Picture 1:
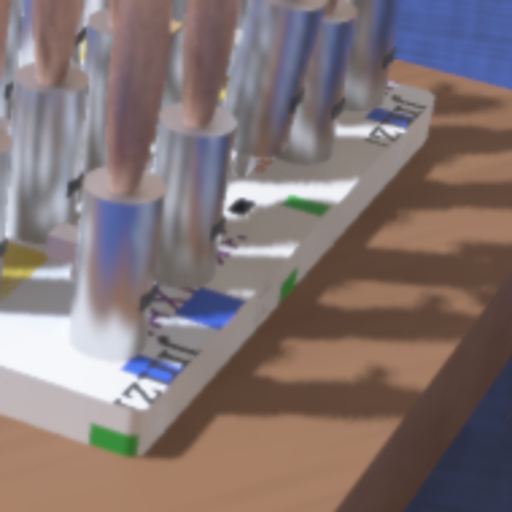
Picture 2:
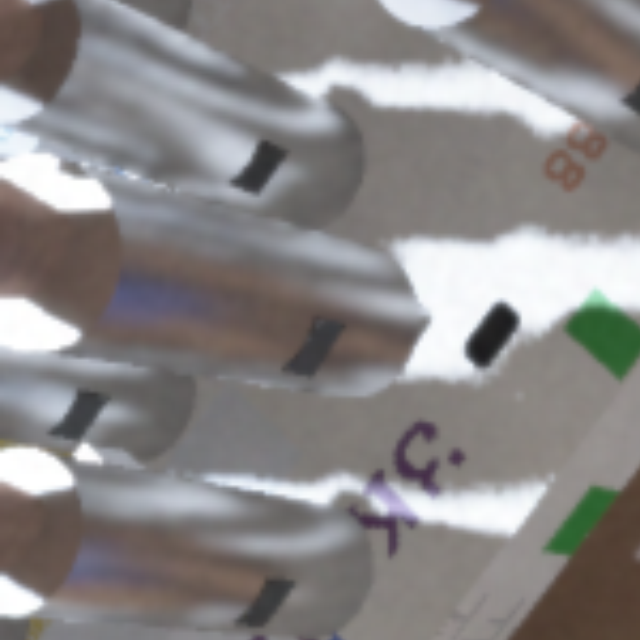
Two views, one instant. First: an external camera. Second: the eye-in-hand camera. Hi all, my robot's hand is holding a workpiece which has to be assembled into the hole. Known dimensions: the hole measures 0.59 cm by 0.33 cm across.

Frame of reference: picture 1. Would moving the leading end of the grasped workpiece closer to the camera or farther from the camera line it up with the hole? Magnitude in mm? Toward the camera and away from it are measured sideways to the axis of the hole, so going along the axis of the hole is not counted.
1.9 mm farther
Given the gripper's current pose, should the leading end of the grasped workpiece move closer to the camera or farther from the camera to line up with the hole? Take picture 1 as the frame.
farther
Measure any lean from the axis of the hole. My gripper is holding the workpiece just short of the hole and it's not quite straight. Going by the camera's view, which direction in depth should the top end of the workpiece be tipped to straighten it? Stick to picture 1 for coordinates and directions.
Away from the camera
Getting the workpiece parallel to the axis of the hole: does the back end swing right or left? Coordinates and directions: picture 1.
left
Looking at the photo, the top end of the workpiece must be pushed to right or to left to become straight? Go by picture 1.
left
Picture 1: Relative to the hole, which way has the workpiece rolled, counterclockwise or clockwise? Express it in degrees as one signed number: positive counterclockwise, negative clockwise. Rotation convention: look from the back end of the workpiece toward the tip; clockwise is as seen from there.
1.4
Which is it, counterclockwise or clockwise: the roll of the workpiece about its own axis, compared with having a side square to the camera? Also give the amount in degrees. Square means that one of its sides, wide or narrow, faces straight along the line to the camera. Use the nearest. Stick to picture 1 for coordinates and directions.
Hard to tell from this view: somewhere between 47.0° clockwise and 8.0° clockwise. I'd look again from closer, or from another side.
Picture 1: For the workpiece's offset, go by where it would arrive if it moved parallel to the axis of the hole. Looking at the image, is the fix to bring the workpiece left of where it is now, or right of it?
The fix is to bring it right.
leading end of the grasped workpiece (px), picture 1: (243, 169)
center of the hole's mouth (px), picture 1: (241, 206)
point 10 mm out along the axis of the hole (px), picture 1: (250, 148)
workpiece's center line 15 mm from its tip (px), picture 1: (265, 83)
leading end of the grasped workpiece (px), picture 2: (407, 332)
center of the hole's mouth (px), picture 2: (491, 334)
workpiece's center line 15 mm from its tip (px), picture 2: (247, 298)
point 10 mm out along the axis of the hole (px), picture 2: (394, 301)
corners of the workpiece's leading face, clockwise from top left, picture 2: (413, 295), (438, 314), (401, 369), (377, 349)
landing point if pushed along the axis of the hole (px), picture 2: (477, 354)
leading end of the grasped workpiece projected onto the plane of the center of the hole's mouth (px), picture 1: (236, 211)
